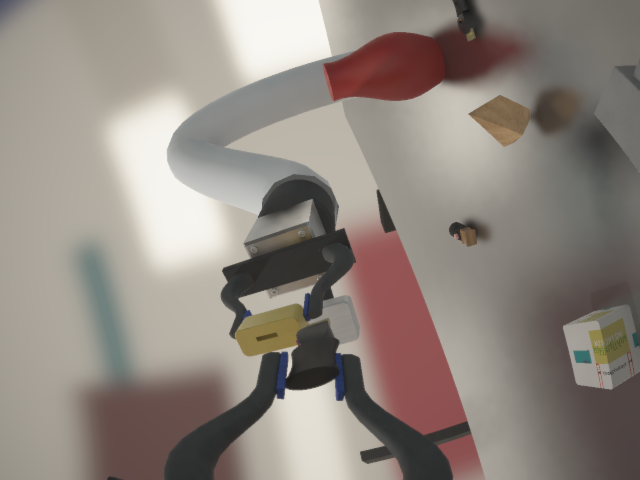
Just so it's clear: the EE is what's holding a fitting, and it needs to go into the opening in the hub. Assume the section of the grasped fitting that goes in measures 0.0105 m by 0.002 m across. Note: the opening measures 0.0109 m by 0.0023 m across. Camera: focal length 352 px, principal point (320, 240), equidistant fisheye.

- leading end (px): (318, 323)
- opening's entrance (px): (266, 337)
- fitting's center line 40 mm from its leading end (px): (311, 374)
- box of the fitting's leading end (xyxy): [306, 317, 330, 328]
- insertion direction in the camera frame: [0.09, -0.22, 0.97]
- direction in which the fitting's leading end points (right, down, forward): [0.05, -0.20, 0.98]
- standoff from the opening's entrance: 6 mm
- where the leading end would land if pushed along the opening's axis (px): (319, 317)

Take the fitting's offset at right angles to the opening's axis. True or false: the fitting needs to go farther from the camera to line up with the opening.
True

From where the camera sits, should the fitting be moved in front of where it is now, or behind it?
behind

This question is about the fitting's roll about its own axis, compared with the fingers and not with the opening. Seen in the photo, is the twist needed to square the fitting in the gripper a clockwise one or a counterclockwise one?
It's a clockwise twist.

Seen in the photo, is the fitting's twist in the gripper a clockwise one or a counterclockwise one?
It's a counterclockwise twist.

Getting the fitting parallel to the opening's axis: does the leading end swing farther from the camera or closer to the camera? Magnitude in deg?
closer, 2 deg

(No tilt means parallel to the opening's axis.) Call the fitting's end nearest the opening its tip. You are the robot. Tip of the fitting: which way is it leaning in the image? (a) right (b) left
b

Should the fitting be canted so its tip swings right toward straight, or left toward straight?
Right

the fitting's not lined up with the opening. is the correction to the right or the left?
to the left

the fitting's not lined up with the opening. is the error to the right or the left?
to the right
